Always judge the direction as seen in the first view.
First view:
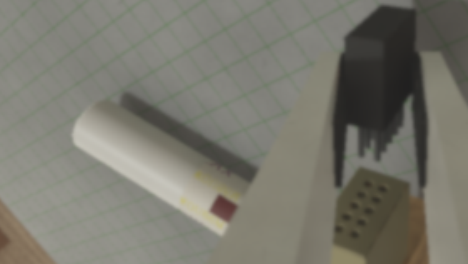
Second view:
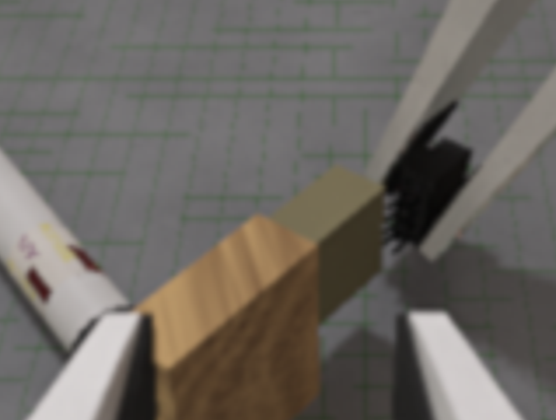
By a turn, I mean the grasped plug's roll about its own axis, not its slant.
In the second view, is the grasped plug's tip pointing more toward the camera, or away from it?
Toward
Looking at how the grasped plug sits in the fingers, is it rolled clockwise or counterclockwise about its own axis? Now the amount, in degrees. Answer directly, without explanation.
Clockwise, 21.5°
